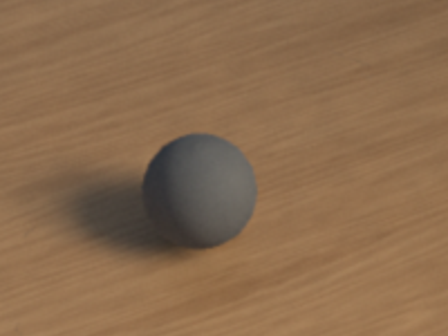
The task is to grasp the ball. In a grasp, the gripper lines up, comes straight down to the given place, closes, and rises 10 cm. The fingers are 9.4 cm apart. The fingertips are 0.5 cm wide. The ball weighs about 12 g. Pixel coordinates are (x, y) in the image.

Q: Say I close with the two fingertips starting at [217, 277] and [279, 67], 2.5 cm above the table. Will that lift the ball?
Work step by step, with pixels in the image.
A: Way in: clear.
The fingers overlap it by 0.4 cm from their tips.
They only catch its edge, so the first finger pushes it aside.
Answer: No.
